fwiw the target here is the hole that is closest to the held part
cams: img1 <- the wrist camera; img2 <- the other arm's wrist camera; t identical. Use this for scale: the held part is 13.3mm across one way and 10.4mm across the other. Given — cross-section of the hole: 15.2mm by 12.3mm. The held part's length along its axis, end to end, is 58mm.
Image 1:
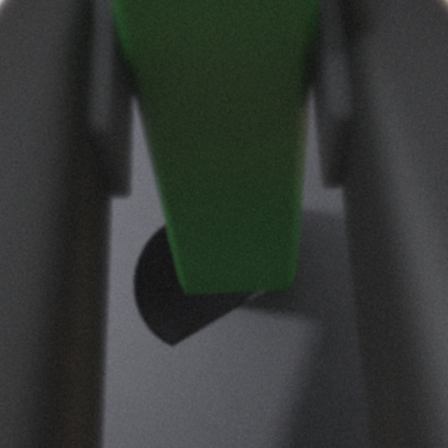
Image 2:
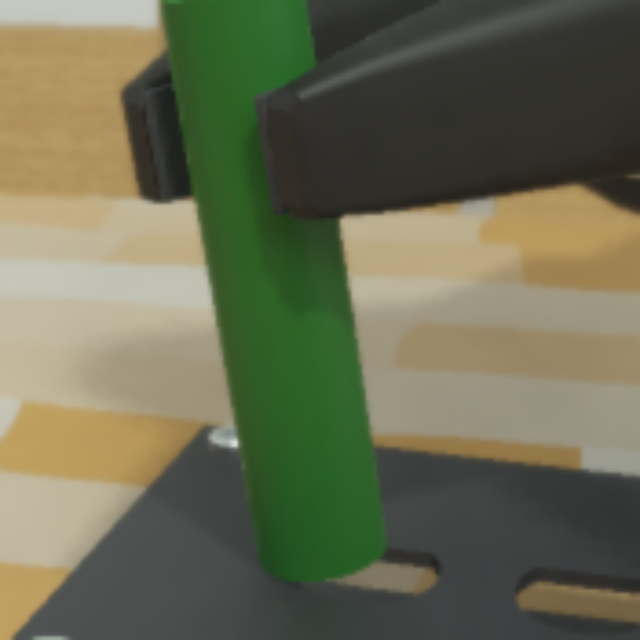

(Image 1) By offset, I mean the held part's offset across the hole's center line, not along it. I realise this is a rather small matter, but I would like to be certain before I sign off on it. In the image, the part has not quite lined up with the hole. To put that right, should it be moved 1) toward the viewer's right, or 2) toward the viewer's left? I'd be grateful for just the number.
2
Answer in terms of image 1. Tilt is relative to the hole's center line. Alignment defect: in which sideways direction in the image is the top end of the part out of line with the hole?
Right
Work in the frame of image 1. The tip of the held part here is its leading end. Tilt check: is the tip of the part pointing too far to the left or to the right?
left
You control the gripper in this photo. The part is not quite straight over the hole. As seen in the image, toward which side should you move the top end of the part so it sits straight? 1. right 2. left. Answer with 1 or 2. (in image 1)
2
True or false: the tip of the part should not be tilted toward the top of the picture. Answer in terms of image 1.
False
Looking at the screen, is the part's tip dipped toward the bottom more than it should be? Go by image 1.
Yes
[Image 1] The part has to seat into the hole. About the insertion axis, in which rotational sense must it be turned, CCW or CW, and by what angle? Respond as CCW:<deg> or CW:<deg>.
CCW:26.2
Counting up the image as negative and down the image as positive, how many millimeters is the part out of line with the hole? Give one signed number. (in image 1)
-2.0 mm
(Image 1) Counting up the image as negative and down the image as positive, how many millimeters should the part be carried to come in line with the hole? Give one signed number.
+2.0 mm
